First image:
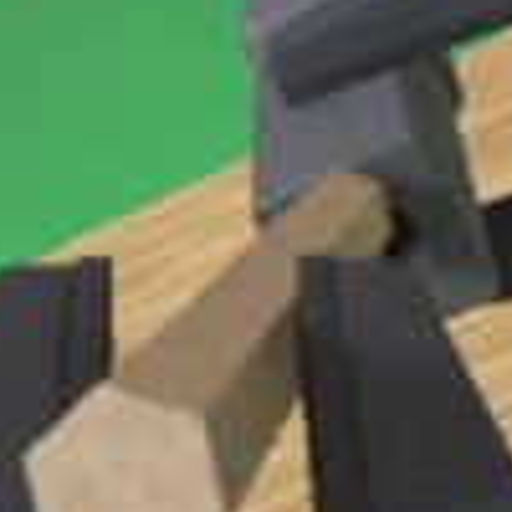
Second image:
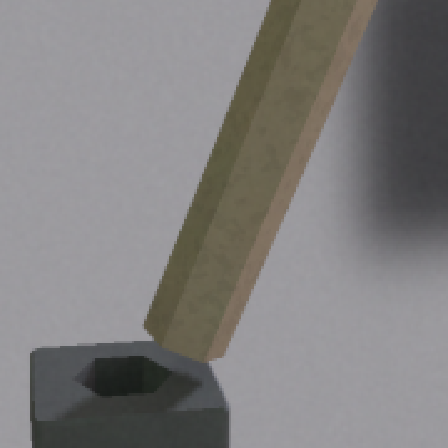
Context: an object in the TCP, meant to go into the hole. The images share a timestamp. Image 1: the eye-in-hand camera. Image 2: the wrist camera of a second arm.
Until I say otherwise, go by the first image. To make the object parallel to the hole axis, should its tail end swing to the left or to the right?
Right

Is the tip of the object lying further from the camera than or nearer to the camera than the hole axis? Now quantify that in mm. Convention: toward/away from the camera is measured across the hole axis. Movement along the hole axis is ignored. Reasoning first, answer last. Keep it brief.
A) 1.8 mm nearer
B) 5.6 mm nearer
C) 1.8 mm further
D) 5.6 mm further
The first image: tip at (344, 216), hole at (376, 254)
The second image: tip at (183, 341), hole at (123, 375)
Let g be the gap along the axis, d the offset away from the first image's camera, and s the offset to the right in the first image
s ≈ -2.5 mm
In the first image it looks -3.5 mm out along the axis: 0.47 g + 0.88 d + 0.01 s = -3.5
In the second image it looks 3.2 mm out along the axis: 0.9 g + 0.11 d - 0.42 s = 3.2
Solving: g = 3.1 mm, d = -5.6 mm
Answer: B

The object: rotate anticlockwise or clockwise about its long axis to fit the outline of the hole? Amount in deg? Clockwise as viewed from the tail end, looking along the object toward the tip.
Anticlockwise, 12 degrees

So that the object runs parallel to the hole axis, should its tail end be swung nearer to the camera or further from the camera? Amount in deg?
Further, 20 degrees
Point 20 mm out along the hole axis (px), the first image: (392, 375)
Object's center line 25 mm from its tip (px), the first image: (309, 259)
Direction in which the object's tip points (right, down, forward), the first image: [0.16, 0.06, 0.98]
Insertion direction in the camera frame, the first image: [0.01, -0.28, 0.96]
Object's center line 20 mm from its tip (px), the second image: (261, 152)
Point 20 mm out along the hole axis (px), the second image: (117, 177)
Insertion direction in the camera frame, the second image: [0.02, 0.94, 0.34]
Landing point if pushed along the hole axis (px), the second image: (183, 369)
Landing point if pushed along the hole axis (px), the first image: (342, 200)

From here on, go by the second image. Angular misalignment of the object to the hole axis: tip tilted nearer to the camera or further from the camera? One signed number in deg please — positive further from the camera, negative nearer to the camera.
-2

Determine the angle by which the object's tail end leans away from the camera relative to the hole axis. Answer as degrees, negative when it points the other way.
2
